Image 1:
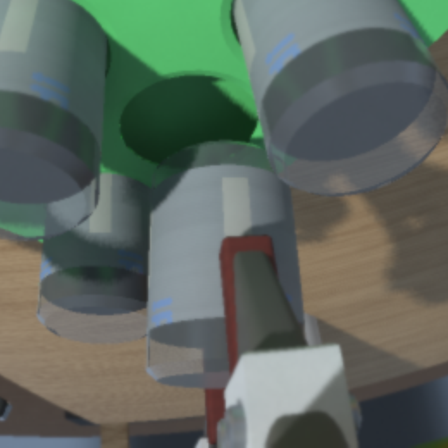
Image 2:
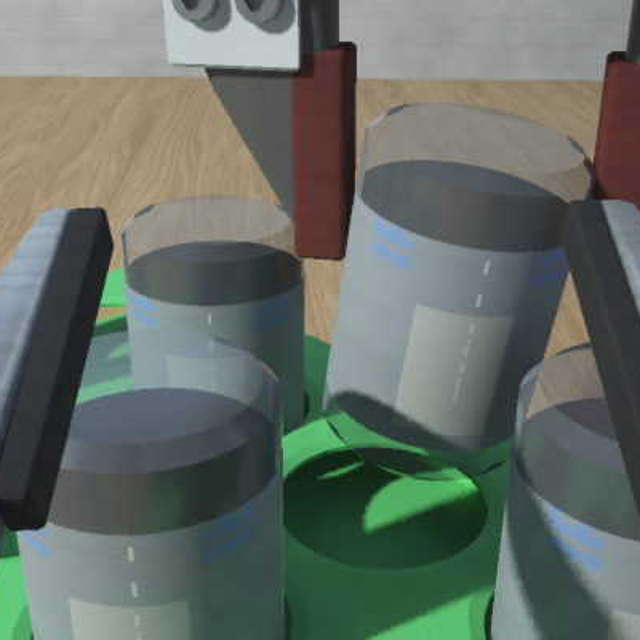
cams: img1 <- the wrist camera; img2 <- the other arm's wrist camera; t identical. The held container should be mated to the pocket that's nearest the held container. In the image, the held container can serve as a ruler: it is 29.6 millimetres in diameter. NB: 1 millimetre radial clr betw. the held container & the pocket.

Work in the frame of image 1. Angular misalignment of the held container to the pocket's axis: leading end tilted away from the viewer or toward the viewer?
toward

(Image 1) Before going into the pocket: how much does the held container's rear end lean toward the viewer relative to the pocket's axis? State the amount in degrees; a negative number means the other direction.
-7

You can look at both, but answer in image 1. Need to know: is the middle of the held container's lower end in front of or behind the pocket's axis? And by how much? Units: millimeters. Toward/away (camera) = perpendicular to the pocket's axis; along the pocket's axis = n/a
behind, 5.1 mm

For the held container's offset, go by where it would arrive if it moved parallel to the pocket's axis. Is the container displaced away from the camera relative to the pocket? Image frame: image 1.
Yes

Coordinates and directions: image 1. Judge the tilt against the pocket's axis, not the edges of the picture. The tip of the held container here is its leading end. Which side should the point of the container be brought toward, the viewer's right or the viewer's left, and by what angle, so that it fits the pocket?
The viewer's left, 5°

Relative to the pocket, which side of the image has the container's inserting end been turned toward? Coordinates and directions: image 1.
Right
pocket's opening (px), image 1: [190, 129]
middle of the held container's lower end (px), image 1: [220, 171]
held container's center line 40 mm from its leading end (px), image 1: [226, 353]
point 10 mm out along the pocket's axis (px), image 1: [193, 164]
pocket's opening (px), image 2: [381, 495]
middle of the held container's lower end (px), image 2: [418, 425]
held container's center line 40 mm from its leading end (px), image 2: [474, 175]
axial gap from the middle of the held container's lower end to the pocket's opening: 9.2 mm
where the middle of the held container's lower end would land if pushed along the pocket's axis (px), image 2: [414, 476]
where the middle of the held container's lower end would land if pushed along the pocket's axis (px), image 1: [215, 140]

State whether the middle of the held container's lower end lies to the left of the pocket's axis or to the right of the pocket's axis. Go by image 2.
right
